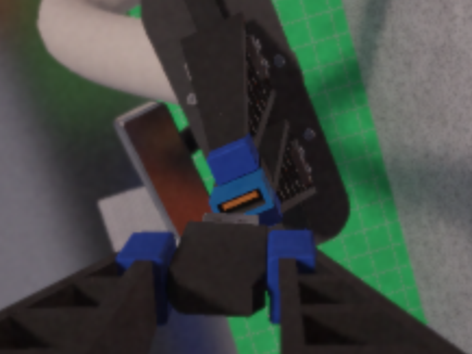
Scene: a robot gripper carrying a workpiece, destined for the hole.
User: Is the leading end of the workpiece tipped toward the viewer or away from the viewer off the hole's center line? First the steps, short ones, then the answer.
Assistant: Leading end at [231, 222]
30 mm back along its center line: [221, 269]
If it were straight, that would be at [224, 275]
The difference has a component of 5.5 px toward the viewer
At about 4.99 px/mm, that's 5.5 / 4.99 = 1.1 mm
Its rear end leans asin(1.1 / 30) = 2° that way, so its leading end points away from the viewer
Answer: away
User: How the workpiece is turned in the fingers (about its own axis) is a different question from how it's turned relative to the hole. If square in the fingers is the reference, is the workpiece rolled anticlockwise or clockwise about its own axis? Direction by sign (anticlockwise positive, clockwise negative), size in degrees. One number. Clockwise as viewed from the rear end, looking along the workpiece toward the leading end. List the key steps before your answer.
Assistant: Across its leading end, its midline runs from [204, 221] to [257, 224]
Square in the fingers, that would run from [204, 223] to [257, 222]
So it's rolled about 4° clockwise
Answer: -4
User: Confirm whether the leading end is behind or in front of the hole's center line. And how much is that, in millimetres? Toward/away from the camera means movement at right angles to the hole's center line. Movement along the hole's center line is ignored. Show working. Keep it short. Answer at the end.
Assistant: Leading end at [231, 222], hole at [241, 204]
Gap along the axis ≈ 26.3 mm
Pushed straight in, it lands at [235, 190]
Its miss has a component of 13.0 px toward the viewer
Scale that way ≈ 3.66 px/mm
Offset = 13.0 / 3.66 = 3.6 mm
Answer: in front, 3.6 mm
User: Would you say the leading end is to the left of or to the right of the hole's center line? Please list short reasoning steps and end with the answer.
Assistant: Leading end at [231, 222], hole at [241, 204]
Gap along the axis ≈ 26.3 mm
Pushed straight in, it lands at [235, 190]
Its miss has a component of 7.3 px to the left
Scale that way ≈ 3.82 px/mm
Offset = 7.3 / 3.82 = 1.9 mm
Answer: left
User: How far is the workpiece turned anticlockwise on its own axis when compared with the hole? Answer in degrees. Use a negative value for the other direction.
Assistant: -26
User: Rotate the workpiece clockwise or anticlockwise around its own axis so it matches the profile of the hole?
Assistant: anticlockwise
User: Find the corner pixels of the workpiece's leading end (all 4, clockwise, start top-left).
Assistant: [204, 211], [258, 214], [257, 233], [204, 231]
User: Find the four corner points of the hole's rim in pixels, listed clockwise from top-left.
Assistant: [215, 205], [259, 187], [266, 203], [223, 221]
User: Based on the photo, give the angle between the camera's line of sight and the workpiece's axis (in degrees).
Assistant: 17°
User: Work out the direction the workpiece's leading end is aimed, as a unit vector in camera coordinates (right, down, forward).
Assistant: [0.00, -0.35, 0.94]
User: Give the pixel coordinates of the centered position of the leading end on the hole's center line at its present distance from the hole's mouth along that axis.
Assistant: [237, 238]
